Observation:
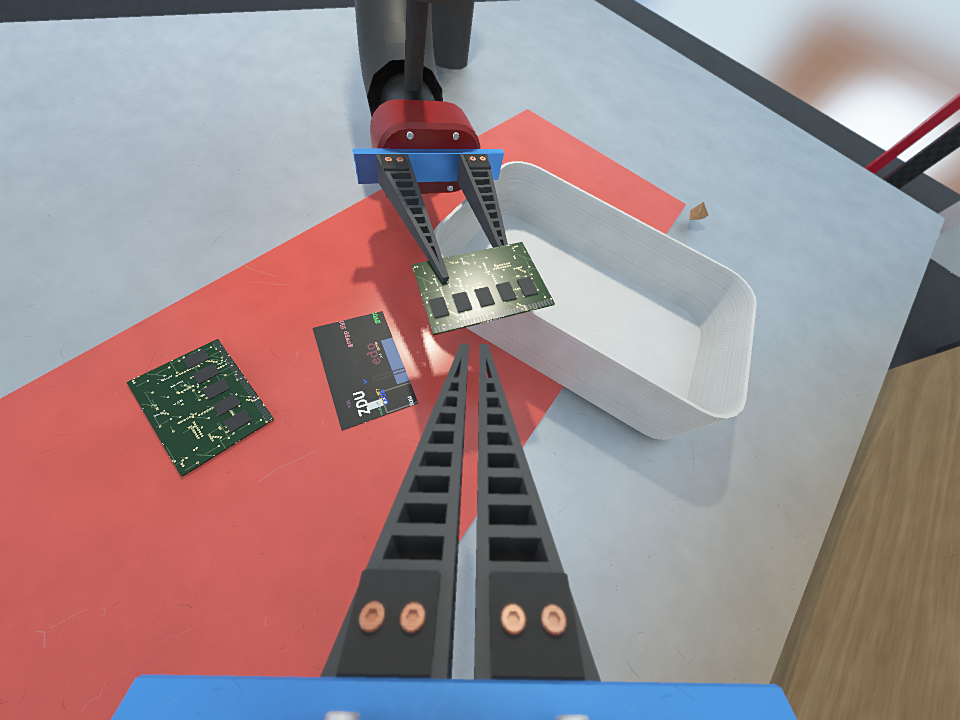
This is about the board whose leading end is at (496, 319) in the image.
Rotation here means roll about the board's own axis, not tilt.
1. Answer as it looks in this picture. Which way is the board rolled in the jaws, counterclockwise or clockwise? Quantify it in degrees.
counterclockwise, 7°
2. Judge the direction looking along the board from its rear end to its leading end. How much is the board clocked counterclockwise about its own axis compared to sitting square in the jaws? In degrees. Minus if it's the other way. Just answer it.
-7
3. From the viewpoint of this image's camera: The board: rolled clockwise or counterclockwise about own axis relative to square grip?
counterclockwise
